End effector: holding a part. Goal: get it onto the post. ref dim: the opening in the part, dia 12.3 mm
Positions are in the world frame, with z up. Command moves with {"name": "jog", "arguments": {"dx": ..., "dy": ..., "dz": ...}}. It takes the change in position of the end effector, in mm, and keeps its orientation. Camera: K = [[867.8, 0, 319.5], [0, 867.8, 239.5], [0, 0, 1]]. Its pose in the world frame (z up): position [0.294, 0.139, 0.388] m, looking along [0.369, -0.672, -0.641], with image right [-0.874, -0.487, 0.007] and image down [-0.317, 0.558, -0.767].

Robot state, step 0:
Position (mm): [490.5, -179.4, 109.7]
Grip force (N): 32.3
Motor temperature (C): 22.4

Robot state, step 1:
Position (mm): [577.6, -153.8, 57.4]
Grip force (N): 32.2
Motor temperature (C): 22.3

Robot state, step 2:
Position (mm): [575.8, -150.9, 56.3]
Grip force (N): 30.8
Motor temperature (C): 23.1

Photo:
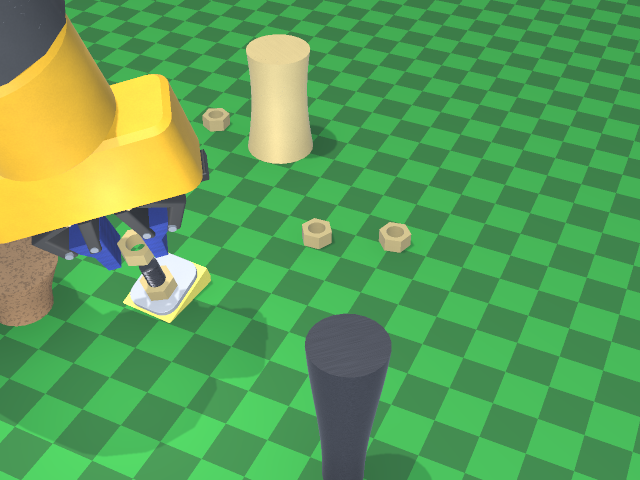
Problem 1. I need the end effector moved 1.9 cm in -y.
{"name": "jog", "arguments": {"dx": 0.0, "dy": -19.0, "dz": 0.0}}
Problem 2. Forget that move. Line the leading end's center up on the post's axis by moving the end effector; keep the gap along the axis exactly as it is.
{"name": "jog", "arguments": {"dx": 1.4, "dy": -1.7, "dz": 0.6}}
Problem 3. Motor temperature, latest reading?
23.1 C
